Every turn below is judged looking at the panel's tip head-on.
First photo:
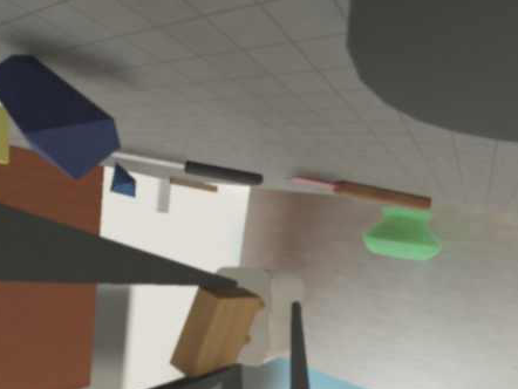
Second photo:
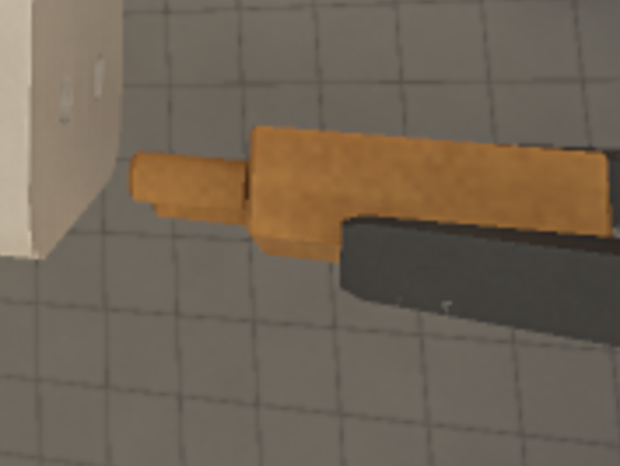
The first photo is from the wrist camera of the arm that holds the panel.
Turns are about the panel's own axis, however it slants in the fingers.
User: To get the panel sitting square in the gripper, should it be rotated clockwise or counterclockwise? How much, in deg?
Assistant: clockwise, 21 degrees
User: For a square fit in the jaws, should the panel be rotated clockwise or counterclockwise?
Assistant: clockwise
